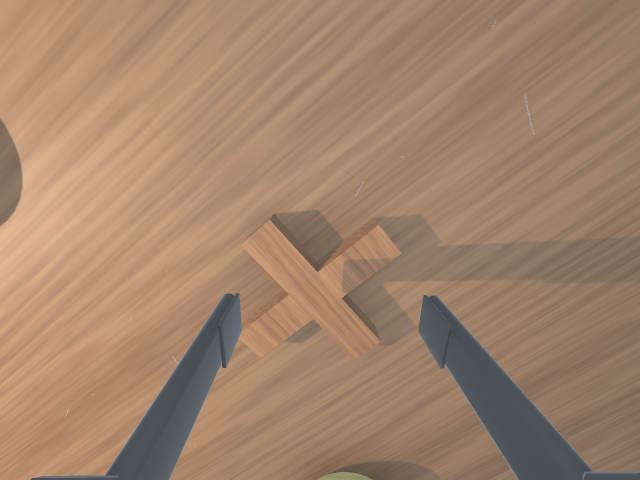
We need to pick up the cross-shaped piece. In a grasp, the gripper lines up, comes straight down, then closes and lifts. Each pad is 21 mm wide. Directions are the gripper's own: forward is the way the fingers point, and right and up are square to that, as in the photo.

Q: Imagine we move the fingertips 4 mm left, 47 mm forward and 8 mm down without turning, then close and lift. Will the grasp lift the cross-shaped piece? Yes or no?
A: Yes

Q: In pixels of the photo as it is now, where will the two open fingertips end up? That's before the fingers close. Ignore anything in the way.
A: (253, 284) and (386, 285)

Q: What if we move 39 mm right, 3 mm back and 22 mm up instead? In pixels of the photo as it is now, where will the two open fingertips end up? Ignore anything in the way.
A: (320, 274) and (510, 276)

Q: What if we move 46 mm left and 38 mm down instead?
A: (158, 373) and (327, 373)

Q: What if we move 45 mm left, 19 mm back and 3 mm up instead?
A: (122, 329) and (335, 330)

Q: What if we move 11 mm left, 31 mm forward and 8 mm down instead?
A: (236, 295) and (382, 296)
